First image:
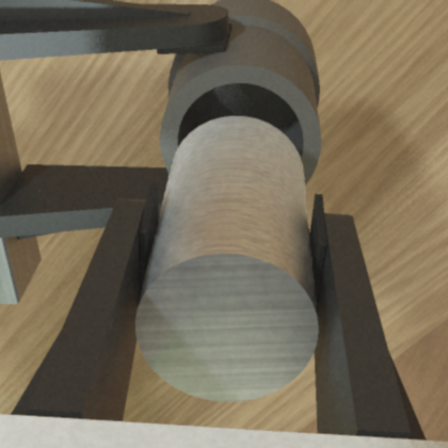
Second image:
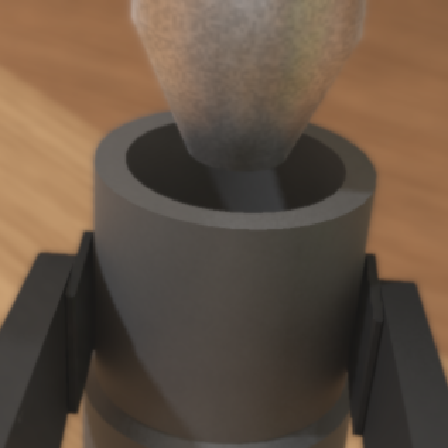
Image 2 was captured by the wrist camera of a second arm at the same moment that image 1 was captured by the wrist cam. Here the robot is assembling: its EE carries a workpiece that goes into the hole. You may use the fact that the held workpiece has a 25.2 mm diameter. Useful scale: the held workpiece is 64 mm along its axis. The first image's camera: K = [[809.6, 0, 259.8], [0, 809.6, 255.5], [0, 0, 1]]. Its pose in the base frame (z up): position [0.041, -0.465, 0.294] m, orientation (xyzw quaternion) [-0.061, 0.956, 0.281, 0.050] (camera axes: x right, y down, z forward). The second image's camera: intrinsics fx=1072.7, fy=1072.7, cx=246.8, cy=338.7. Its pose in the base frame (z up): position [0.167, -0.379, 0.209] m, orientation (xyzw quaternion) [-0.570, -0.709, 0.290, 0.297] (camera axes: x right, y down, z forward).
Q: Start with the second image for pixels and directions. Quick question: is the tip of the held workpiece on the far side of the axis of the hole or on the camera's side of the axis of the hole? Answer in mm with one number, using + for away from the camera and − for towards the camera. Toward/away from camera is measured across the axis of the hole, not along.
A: 0
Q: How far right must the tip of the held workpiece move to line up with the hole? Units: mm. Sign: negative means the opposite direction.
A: 0
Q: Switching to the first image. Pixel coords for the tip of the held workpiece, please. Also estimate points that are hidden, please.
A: [239, 146]
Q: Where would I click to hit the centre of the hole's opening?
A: [240, 143]
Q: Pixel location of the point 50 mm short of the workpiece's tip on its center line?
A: [230, 278]
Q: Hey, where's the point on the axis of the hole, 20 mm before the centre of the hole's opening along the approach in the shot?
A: [237, 186]
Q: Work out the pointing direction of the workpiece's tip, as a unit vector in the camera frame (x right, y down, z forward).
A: [0.01, -0.52, 0.86]
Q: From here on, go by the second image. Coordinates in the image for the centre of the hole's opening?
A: [236, 161]
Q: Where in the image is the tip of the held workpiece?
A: [237, 149]
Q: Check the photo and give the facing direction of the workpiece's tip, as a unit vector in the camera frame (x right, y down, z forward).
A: [-0.08, 0.83, 0.56]
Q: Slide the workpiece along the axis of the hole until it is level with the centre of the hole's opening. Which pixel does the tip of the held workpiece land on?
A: [236, 162]
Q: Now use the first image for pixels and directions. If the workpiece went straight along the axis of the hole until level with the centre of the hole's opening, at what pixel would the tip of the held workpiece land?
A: [239, 143]
